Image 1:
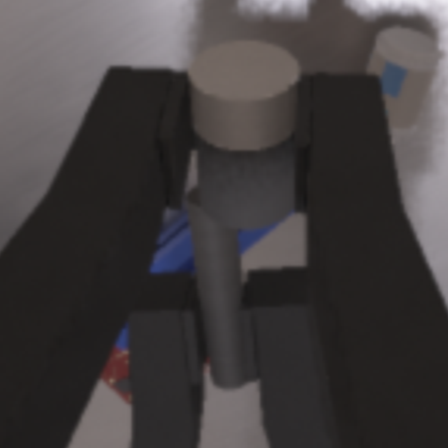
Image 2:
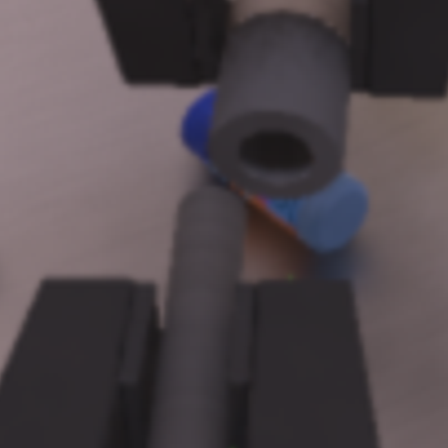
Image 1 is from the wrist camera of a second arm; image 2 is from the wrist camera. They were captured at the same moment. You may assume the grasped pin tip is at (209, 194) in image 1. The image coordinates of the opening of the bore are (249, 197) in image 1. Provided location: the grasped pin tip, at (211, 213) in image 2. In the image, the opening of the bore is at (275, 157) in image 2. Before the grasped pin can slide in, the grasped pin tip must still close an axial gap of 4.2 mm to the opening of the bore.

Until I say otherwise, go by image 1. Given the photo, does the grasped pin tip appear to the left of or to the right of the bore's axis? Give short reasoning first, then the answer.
Leading end at (209, 194), bore at (249, 197)
Gap along the axis ≈ 4.2 mm
Pushed straight in, it lands at (207, 174)
Its miss has a component of 39.7 px left
Scale that way ≈ 6.35 px/mm
Offset = 39.7 / 6.35 = 6.3 mm
Answer: Left
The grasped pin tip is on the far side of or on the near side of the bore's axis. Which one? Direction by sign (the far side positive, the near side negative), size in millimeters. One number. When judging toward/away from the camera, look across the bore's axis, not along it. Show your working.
Image 1: leading end at (209, 194), bore at (249, 197)
Image 2: leading end at (211, 213), bore at (275, 157)
Let g be the gap along the axis, d the offset away from image 1's camera, and s the offset to the right in image 1
s ≈ -6.2 mm
In image 1 it looks -0.9 mm out along the axis: 0.75 g - 0.66 d - 0.02 s = -0.9
In image 2 it looks 7.2 mm out along the axis: 0.74 g + 0.67 d + 0.01 s = 7.2
Solving: g = 4.1 mm, d = 6.3 mm
Answer: 6.3
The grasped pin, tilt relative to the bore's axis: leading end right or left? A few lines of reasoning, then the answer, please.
Leading end at (209, 194)
30 mm back along its center line: (227, 337)
If it were straight, that would be at (218, 315)
The difference has a component of 8.1 px right
At about 5.53 px/mm, that's 8.1 / 5.53 = 1.5 mm
Its rear end leans asin(1.5 / 30) = 3° that way, so its leading end points left
Answer: Left
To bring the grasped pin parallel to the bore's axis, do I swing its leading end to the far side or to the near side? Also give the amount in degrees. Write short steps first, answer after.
Leading end at (209, 194)
30 mm back along its center line: (227, 337)
If it were straight, that would be at (218, 315)
The difference has a component of 25.0 px to the near side
At about 4.29 px/mm, that's 25.0 / 4.29 = 5.8 mm
Its rear end leans asin(5.8 / 30) = 11° that way, so its leading end points to the far side
Answer: 11° to the near side
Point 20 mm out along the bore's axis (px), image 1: (252, 285)
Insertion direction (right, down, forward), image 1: [0.03, -0.80, -0.60]
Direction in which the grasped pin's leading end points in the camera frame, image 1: [-0.04, -0.90, -0.44]
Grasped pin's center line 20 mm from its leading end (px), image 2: (199, 340)
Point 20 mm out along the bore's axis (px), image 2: (257, 303)
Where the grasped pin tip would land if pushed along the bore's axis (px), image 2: (216, 185)
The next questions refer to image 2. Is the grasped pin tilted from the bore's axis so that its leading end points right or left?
Left
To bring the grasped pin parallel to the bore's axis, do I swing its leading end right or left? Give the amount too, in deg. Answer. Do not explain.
3° right
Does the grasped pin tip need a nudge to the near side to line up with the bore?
Yes
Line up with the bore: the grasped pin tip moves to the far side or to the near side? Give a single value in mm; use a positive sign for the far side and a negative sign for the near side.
-6.3
